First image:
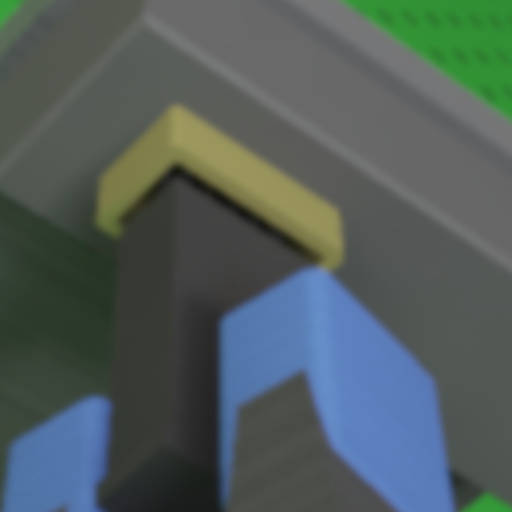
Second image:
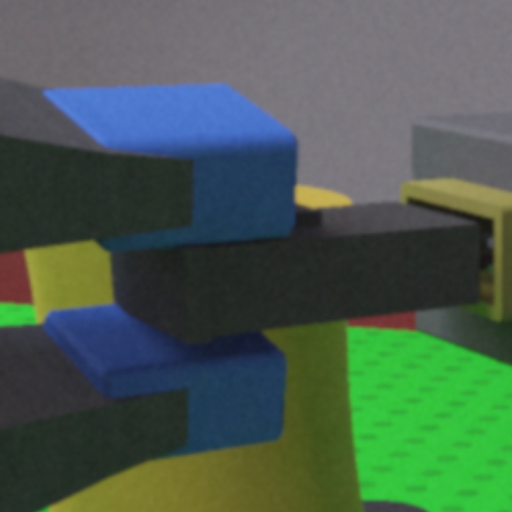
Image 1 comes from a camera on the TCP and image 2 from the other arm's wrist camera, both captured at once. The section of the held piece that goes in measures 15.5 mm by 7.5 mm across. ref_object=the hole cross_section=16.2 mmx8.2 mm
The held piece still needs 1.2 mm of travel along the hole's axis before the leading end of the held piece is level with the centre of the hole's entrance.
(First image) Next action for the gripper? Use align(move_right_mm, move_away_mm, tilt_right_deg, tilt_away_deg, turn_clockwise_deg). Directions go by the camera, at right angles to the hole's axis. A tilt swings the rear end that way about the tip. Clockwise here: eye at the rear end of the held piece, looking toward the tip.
align(0.0, 0.0, 0, 0, 0)

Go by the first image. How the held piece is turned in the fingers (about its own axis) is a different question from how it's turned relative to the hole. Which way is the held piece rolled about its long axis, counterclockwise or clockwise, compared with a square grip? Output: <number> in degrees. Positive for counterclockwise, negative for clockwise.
12.5

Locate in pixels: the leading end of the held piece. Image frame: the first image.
(220, 248)

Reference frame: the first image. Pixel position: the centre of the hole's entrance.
(221, 239)

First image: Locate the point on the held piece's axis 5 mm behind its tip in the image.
(221, 290)

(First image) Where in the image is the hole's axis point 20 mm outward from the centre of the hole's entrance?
(223, 418)

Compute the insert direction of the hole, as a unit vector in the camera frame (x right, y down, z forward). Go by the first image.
[0.00, -0.48, 0.88]

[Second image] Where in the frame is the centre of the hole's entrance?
(449, 249)

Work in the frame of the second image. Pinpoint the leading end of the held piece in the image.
(438, 250)

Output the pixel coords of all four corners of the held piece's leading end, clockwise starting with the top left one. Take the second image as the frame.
(398, 200), (481, 223), (482, 303), (400, 276)

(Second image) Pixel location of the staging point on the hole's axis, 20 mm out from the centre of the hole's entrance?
(258, 268)

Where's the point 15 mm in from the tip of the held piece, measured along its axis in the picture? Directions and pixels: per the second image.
(297, 265)

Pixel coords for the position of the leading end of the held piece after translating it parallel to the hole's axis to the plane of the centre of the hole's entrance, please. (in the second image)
(449, 249)

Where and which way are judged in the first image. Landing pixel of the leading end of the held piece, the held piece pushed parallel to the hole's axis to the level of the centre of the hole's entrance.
(220, 239)

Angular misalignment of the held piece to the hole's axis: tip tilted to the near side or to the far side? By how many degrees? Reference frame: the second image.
0.0°
